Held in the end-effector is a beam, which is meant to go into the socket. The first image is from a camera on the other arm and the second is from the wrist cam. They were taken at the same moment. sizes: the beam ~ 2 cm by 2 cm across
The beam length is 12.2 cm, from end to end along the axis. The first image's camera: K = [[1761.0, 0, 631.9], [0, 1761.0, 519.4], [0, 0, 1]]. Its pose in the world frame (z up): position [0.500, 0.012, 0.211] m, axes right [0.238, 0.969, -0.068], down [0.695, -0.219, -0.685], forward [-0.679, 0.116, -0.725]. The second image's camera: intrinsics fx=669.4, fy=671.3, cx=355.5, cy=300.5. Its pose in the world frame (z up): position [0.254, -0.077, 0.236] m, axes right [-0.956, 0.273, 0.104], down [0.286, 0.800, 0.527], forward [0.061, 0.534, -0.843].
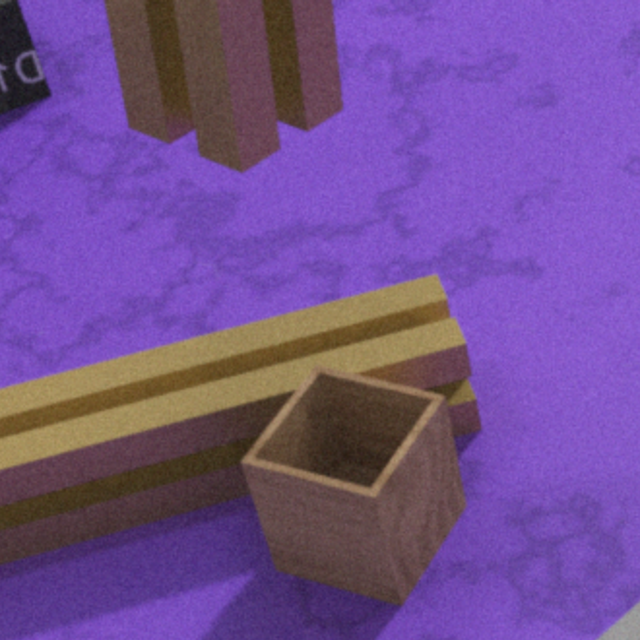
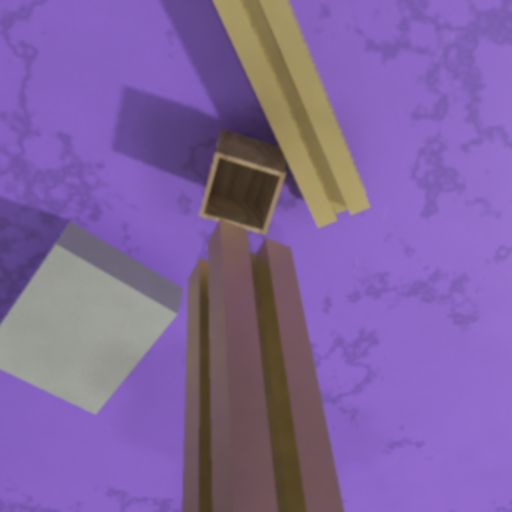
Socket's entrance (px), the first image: [344, 428]
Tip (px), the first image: [237, 118]
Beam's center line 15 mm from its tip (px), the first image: [221, 13]
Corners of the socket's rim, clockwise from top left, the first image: [319, 372], [433, 399], [370, 488], [253, 457]
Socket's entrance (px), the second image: [241, 195]
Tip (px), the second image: [239, 263]
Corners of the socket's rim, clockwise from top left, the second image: [219, 157], [280, 176], [262, 230], [203, 213]
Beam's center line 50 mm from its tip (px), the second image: [250, 398]
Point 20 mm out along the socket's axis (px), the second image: [239, 220]
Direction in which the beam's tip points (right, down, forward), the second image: [-0.18, -0.59, 0.79]
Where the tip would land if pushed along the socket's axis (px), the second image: [246, 182]
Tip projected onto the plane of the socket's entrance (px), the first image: [319, 420]
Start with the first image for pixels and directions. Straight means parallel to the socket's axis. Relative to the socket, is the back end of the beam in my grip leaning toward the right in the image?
Yes
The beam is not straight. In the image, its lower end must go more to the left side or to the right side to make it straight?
right
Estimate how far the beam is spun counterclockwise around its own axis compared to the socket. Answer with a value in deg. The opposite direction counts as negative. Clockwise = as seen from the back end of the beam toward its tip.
-10
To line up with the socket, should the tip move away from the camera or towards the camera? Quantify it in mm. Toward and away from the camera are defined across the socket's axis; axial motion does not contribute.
Towards, 3 mm
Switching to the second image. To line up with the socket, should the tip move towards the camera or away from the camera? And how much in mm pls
Away, 5 mm
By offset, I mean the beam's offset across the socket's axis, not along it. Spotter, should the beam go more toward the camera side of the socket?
No
